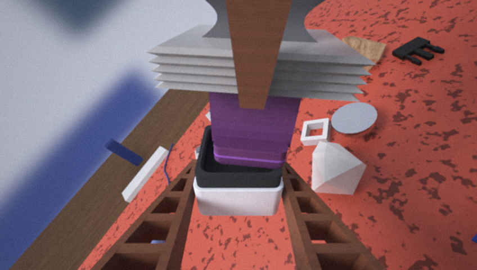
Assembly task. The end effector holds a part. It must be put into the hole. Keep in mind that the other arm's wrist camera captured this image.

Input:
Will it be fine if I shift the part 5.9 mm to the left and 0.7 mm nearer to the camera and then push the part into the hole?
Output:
Not yet. Twist the part 7° anticlockwise, as seen from its rear end. Then make that move, and push it straight in.
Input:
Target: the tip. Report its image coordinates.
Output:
(250, 144)
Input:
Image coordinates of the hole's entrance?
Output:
(238, 146)
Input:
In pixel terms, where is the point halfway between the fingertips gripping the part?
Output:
(256, 72)
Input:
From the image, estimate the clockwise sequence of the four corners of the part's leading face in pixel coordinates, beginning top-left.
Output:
(226, 126), (279, 130), (282, 169), (215, 163)
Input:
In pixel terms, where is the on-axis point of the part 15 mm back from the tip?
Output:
(252, 118)
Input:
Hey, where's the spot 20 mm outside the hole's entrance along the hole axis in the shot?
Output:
(238, 110)
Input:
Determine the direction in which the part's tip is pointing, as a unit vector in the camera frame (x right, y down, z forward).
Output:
[-0.02, 0.80, 0.60]
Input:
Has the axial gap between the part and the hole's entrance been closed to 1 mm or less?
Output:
Yes
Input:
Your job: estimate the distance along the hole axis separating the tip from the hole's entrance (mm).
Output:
0.6 mm
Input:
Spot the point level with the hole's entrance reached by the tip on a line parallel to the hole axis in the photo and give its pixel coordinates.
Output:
(250, 145)
